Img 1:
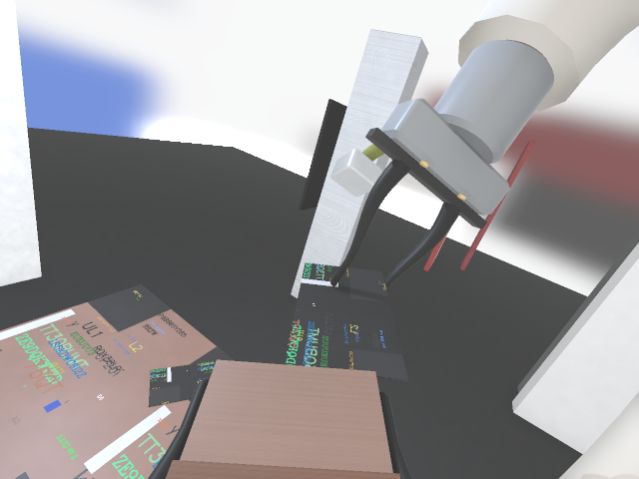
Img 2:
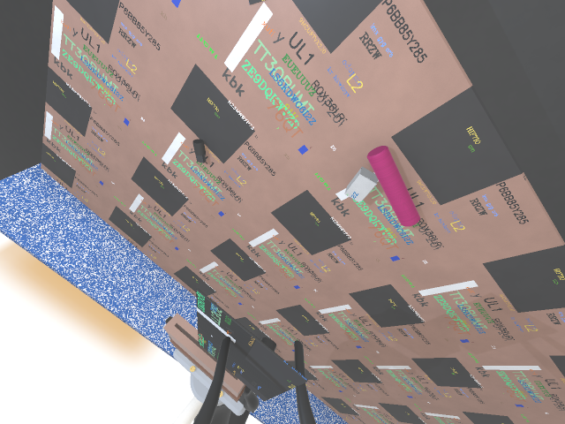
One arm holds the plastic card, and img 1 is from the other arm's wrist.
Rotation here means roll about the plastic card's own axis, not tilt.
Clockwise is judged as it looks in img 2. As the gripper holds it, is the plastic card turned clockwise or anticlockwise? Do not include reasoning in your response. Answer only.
clockwise

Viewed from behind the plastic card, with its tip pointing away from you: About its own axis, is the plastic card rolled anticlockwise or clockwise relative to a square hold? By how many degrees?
clockwise, 32 degrees

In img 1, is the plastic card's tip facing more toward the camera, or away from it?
toward

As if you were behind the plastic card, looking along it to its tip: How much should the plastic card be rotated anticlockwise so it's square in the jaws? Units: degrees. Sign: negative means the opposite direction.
32

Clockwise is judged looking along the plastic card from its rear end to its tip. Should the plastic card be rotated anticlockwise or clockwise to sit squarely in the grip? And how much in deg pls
anticlockwise, 32 degrees
